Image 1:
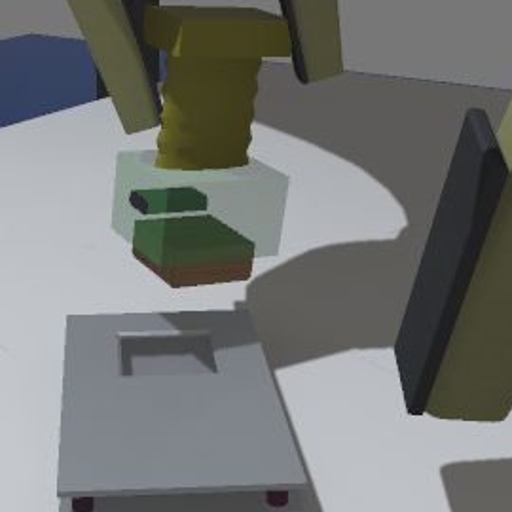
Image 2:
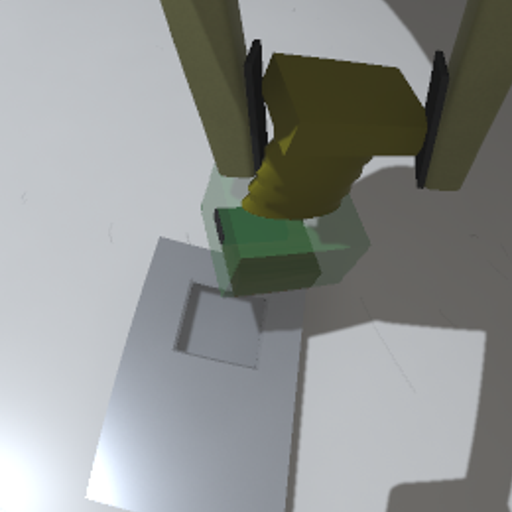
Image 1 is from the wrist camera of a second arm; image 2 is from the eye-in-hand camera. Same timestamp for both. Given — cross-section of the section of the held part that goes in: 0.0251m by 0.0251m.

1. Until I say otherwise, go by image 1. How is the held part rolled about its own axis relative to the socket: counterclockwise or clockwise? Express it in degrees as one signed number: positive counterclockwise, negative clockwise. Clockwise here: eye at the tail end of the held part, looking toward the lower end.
24

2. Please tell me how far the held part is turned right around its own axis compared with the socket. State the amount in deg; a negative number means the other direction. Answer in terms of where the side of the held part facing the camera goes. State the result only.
24

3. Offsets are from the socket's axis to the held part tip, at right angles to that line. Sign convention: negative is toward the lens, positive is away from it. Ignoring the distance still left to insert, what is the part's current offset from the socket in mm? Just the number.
17.2

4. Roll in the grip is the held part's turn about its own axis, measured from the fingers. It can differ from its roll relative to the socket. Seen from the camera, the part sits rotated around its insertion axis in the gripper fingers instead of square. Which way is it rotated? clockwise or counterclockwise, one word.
counterclockwise

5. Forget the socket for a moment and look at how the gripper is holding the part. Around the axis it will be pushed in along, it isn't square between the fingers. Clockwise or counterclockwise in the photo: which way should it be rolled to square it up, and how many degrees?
clockwise, 24 degrees

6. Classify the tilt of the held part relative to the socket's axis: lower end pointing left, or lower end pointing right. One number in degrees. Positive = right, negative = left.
-6

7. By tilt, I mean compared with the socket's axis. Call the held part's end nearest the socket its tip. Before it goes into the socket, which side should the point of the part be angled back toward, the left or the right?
It should be angled back toward the right.
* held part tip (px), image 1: (189, 268)
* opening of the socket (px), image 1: (167, 351)
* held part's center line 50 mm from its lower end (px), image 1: (210, 95)
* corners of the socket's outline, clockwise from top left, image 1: (120, 333), (208, 330), (218, 371), (122, 375)
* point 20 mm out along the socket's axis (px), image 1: (166, 285)
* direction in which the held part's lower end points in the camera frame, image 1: [-0.08, 0.92, 0.38]
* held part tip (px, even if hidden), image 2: (261, 259)
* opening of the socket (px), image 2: (222, 322)
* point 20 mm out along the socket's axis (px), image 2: (229, 296)
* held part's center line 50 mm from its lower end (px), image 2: (319, 157)
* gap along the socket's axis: 18.0 mm
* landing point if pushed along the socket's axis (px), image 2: (253, 285)
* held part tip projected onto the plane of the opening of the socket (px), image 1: (189, 325)
